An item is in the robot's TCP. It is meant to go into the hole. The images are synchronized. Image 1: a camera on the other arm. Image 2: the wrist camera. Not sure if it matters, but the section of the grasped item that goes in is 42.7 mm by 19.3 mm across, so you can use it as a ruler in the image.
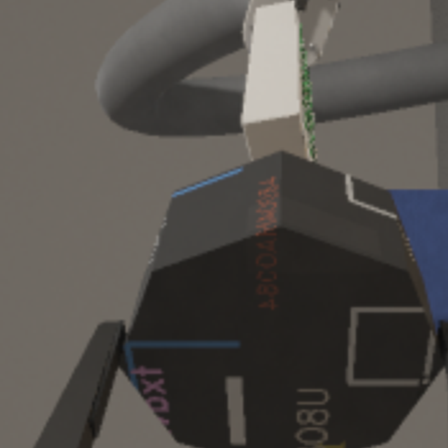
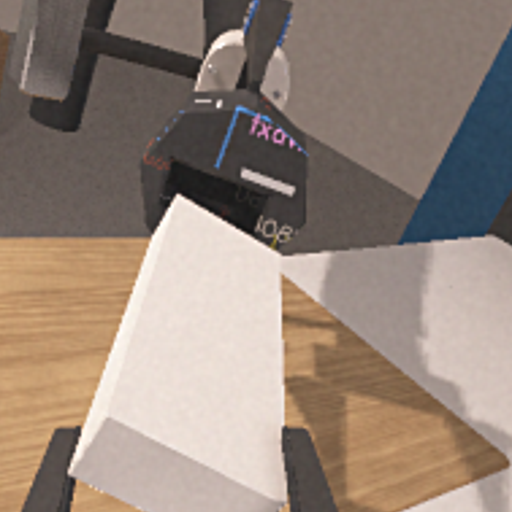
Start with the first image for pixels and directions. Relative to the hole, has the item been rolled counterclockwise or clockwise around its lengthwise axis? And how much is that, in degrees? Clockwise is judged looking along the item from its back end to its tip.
11 degrees clockwise
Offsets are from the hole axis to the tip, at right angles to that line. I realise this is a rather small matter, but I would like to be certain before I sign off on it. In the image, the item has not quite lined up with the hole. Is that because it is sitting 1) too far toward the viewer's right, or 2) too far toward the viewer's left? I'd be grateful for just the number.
2
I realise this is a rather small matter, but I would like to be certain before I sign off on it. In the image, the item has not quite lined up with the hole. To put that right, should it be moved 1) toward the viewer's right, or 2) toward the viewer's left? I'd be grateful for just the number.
1
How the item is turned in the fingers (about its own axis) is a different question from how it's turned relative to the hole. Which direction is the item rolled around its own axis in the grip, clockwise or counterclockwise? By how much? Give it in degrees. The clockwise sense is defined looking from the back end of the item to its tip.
30 degrees clockwise
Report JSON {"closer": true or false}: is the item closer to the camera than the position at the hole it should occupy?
{"closer": false}
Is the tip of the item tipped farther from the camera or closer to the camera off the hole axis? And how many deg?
0 degrees
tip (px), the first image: (283, 175)
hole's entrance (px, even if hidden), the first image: (301, 266)
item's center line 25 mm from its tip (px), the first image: (283, 144)
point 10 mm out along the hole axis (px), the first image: (301, 246)
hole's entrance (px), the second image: (212, 201)
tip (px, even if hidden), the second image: (215, 245)
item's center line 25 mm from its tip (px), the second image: (211, 273)
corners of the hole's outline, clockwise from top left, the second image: (171, 161), (268, 197), (251, 240), (157, 206)
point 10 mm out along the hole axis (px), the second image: (210, 209)
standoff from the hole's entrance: 59.9 mm
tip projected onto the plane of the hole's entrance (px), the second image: (225, 192)
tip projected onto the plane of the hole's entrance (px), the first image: (280, 278)
